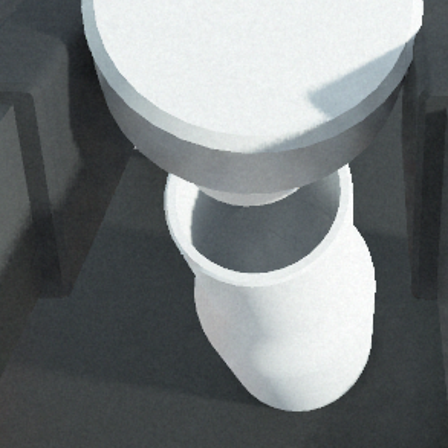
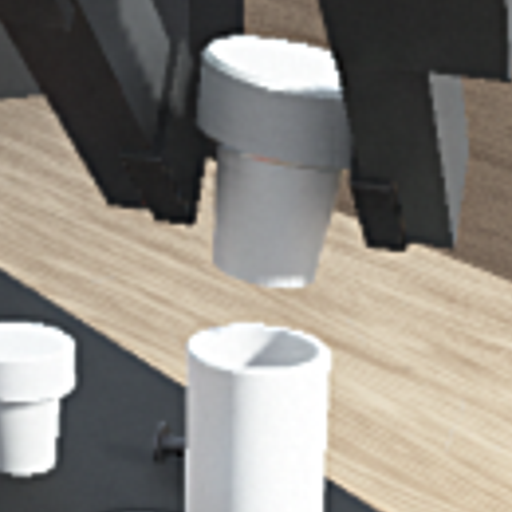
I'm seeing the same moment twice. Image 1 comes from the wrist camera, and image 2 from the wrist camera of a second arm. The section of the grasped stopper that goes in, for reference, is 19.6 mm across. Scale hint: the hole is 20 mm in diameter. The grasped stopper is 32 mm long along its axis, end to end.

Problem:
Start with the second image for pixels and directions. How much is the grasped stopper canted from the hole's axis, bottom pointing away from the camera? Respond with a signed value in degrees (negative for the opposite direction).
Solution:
2
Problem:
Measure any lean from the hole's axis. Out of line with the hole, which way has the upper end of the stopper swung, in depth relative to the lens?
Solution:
Toward the lens
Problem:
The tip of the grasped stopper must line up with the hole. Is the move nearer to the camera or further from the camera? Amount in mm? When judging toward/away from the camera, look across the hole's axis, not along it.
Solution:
Nearer, 2.4 mm
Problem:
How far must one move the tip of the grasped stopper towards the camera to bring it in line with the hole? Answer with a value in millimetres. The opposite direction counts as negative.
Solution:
2.4
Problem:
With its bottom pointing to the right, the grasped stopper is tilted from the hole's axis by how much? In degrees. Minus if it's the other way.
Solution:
-7
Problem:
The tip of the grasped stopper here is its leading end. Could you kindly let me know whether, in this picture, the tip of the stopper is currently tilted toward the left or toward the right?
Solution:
The tip is tilted toward the left.
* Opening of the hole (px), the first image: x=258, y=191
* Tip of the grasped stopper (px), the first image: x=250, y=134
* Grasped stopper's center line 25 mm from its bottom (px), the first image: x=255, y=30
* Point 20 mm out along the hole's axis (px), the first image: x=240, y=128
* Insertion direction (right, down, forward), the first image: [-0.03, 0.47, 0.88]
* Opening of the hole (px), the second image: x=258, y=347
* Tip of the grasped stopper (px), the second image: x=264, y=268
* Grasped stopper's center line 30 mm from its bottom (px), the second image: x=292, y=79
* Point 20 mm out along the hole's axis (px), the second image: x=261, y=225
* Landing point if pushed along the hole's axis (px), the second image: x=261, y=342
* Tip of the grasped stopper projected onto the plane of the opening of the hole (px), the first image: x=260, y=172
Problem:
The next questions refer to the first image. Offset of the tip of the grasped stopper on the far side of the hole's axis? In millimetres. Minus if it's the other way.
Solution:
2.3
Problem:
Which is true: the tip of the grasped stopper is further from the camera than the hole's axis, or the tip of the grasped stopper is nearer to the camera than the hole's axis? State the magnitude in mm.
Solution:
Further, 2.3 mm
